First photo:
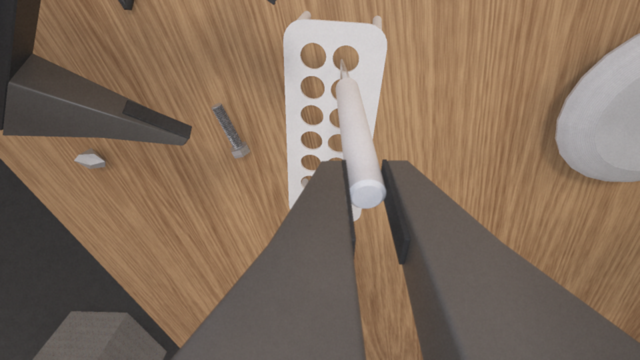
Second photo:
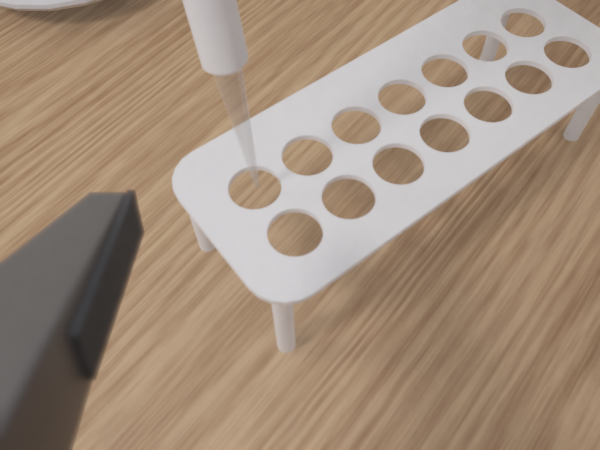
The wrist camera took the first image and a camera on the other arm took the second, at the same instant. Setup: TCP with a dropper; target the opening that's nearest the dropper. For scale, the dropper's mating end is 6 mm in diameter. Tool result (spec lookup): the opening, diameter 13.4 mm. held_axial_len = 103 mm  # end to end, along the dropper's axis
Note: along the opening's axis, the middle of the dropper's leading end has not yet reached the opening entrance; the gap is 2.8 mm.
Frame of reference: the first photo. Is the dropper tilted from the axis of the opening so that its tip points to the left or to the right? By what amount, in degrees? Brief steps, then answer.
Tip at [341, 60]
50 mm back along its center line: [349, 103]
If it were straight, that would be at [329, 103]
The difference has a component of 19.3 px to the right
At about 2.7 px/mm, that's 19.3 / 2.7 = 7.1 mm
Its rear end leans asin(7.1 / 50) = 8° that way, so its tip points to the left
So: Left, 8°
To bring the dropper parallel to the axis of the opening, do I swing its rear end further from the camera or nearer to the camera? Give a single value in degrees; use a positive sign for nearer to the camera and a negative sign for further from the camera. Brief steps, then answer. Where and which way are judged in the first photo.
Tip at [341, 60]
50 mm back along its center line: [349, 103]
If it were straight, that would be at [329, 103]
The difference has a component of 4.5 px nearer to the camera
At about 2.52 px/mm, that's 4.5 / 2.52 = 1.8 mm
Its rear end leans asin(1.8 / 50) = 2° that way, so its tip points further from the camera
So: -2
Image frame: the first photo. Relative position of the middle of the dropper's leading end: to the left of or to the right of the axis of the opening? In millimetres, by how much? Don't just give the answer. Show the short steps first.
Tip at [341, 60], opening at [345, 59]
Gap along the axis ≈ 2.8 mm
Pushed straight in, it lands at [342, 58]
Its miss has a component of 3.6 px to the left
Scale that way ≈ 2.0 px/mm
Offset = 3.6 / 2.0 = 1.8 mm
So: Left, 1.8 mm
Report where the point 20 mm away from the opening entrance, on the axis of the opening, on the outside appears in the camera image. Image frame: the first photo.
[342, 73]
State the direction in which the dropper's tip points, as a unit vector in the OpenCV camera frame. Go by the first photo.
[-0.01, -0.61, 0.79]
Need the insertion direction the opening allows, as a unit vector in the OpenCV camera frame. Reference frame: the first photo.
[0.14, -0.61, 0.78]
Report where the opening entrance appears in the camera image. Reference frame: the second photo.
[254, 187]
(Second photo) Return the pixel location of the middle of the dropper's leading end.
[257, 185]
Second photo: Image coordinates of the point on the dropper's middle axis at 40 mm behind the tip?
[220, 43]
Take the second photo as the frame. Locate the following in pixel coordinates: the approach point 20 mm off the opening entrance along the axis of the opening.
[247, 133]
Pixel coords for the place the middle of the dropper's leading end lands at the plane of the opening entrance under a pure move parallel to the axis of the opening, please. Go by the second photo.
[258, 192]
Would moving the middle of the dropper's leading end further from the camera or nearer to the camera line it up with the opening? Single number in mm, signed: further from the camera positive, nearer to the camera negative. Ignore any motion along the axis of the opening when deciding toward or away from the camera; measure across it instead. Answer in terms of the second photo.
1.7
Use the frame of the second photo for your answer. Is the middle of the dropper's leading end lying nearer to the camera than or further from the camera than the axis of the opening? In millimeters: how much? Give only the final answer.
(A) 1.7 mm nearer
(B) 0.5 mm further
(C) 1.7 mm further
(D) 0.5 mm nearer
A
